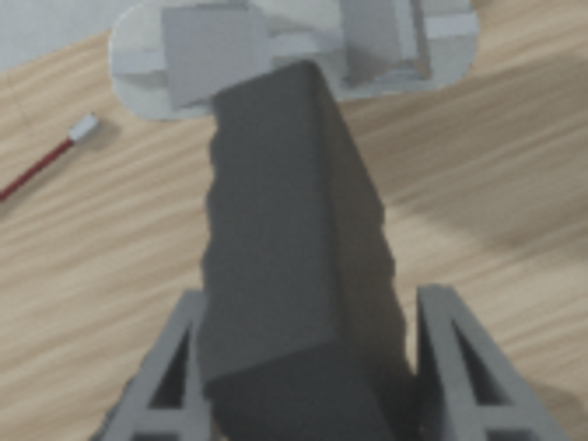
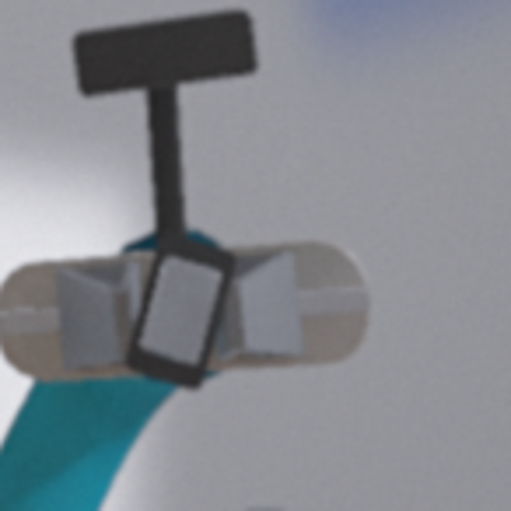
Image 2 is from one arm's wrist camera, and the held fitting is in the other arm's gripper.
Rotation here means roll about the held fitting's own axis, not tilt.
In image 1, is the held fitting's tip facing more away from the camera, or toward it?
away
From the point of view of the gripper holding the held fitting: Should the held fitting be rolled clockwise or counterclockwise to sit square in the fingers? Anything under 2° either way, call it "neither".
clockwise
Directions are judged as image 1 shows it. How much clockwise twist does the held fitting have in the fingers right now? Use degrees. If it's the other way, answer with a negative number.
-21.2
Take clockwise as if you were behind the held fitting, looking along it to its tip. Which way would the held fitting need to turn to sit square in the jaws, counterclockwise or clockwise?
clockwise
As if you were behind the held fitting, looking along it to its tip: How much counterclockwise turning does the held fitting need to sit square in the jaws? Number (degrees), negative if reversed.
-21.2
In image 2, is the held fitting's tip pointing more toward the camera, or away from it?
toward
